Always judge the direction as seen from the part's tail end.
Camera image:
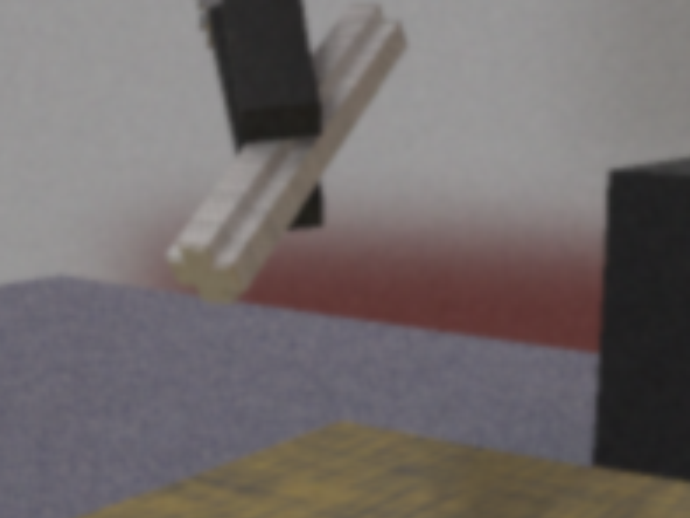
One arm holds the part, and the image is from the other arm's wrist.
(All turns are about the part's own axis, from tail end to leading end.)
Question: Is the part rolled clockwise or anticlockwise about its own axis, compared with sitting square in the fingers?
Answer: Clockwise
